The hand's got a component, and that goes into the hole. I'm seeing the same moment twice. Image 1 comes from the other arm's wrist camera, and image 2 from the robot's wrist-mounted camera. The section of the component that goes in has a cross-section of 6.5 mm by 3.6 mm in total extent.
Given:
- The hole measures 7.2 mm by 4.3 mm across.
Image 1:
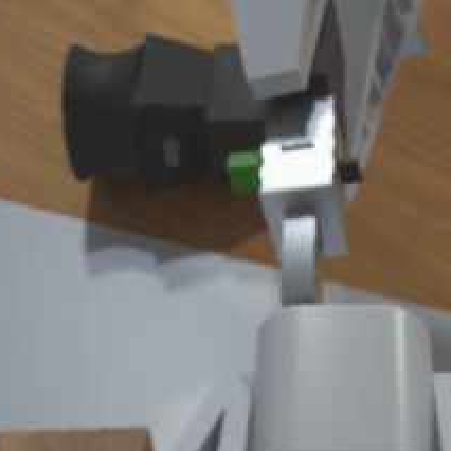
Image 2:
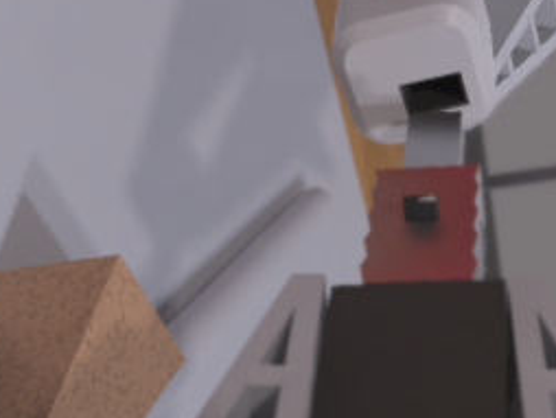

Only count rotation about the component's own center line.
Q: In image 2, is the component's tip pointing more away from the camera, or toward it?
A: Away
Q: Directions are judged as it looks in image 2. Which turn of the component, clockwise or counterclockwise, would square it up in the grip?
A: Clockwise
